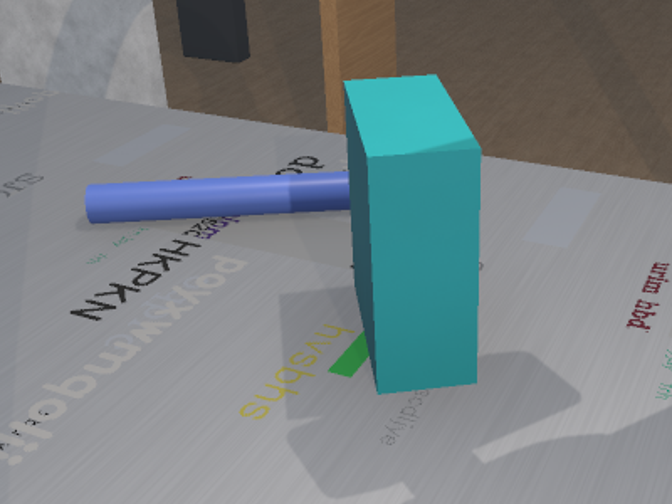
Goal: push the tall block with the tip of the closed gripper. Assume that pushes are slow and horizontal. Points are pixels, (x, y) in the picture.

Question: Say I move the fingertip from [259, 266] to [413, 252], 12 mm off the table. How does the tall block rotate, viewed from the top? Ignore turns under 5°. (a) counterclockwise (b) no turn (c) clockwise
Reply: c
